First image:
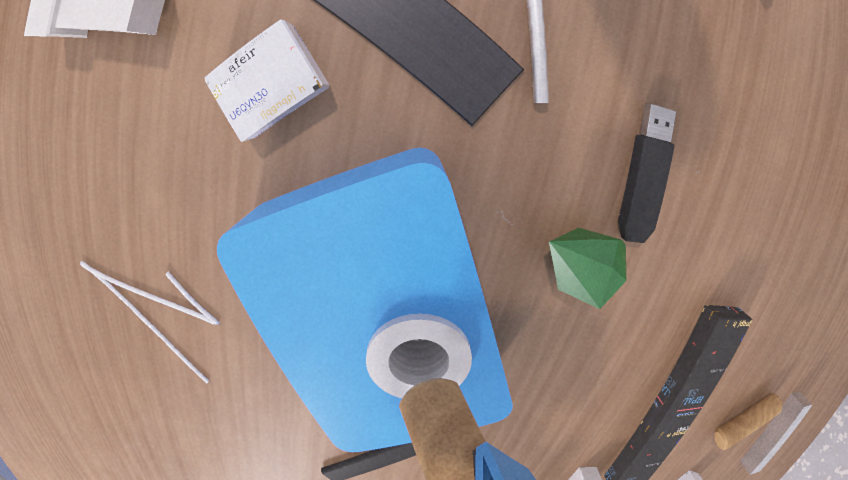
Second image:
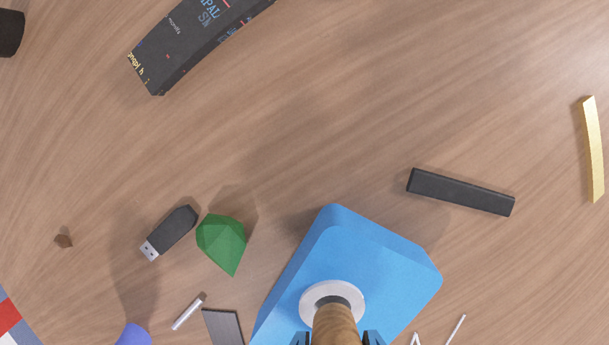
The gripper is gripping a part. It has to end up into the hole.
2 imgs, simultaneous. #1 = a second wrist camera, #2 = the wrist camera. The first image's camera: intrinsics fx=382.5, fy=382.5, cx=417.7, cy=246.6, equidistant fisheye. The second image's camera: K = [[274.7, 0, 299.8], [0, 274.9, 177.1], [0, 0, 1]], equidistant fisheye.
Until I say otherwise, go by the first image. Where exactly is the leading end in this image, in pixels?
[427, 392]

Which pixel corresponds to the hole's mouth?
[419, 363]

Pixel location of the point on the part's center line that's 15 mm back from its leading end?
[445, 436]

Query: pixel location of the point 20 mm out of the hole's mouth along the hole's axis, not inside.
[420, 410]

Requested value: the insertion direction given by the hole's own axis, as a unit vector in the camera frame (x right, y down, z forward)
[-0.02, -0.38, 0.92]

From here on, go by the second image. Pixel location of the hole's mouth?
[331, 309]

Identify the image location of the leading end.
[333, 319]

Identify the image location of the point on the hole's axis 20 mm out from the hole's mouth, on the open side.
[333, 338]

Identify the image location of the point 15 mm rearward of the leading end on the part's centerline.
[334, 332]

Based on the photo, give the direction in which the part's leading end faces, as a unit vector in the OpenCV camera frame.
[0.08, 0.16, 0.98]

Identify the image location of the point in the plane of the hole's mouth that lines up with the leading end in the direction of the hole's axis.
[332, 305]

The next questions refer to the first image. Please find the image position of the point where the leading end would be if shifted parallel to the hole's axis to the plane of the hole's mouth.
[426, 368]

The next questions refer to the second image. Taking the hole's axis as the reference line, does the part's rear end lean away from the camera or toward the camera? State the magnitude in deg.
23° toward

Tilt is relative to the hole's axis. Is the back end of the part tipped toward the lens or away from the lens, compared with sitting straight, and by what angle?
Toward the lens, 23°

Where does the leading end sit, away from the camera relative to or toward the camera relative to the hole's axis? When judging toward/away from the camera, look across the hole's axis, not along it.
Toward

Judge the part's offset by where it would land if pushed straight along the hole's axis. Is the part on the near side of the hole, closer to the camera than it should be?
Yes
